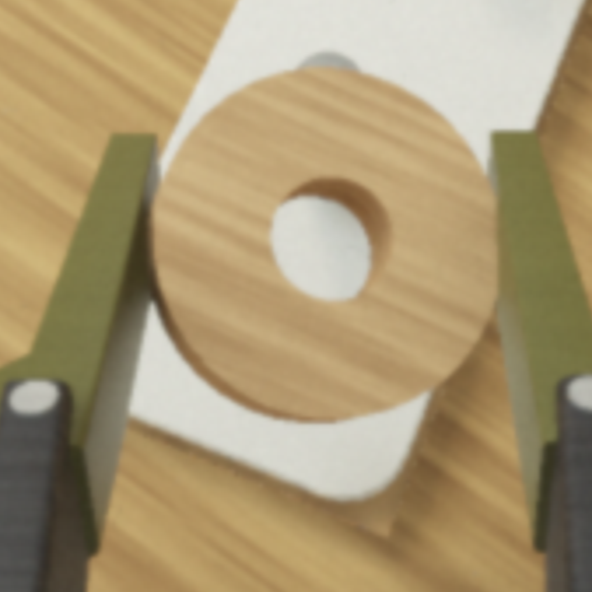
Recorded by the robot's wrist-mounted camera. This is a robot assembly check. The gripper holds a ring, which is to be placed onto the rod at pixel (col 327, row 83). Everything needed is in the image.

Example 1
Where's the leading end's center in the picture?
(313, 254)

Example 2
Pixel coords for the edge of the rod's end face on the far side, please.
(324, 51)

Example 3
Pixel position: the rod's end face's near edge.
(330, 117)

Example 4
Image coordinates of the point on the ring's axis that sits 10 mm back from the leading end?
(329, 241)

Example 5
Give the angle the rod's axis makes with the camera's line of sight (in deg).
24

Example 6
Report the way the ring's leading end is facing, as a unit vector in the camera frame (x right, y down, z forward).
[-0.24, 0.24, 0.94]

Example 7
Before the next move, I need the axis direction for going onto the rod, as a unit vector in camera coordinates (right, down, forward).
[0.00, 0.36, 0.93]

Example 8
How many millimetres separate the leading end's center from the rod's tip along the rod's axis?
12.6 mm

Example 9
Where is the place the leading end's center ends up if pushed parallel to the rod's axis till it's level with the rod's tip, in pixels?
(316, 279)

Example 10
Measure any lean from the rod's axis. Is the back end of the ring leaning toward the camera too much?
Yes

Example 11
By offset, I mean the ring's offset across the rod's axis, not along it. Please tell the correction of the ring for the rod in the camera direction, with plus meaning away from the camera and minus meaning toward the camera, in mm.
+30.4 mm

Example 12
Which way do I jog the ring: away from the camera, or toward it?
away

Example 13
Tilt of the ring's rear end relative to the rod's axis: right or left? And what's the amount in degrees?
13° right

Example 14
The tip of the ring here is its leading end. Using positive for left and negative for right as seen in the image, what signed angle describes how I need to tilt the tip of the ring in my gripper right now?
-13°

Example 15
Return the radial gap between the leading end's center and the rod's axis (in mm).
30.7
